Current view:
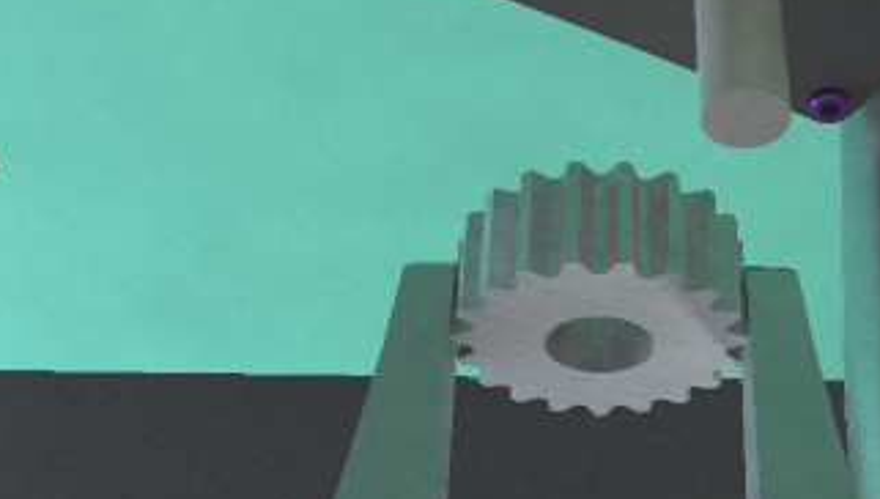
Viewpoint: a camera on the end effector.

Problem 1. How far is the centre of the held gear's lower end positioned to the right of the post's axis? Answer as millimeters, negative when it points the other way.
-16.9

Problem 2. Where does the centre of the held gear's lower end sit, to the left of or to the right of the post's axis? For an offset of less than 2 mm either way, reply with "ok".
left

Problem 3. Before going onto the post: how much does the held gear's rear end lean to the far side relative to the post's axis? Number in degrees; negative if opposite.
0

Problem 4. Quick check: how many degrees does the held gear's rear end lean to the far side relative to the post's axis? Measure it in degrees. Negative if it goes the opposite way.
0

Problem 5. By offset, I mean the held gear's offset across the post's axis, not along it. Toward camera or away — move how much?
3.9 mm toward the camera.
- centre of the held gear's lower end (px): x=600, y=249
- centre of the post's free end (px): x=746, y=120
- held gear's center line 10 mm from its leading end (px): x=599, y=325
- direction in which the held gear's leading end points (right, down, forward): [0.01, -0.86, 0.51]
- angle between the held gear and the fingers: 0°
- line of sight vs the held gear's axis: 55°
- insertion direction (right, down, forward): [0.01, -0.86, 0.51]
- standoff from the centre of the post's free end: 15.1 mm
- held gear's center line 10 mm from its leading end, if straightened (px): x=599, y=325
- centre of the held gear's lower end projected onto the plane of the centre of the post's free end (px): x=602, y=144
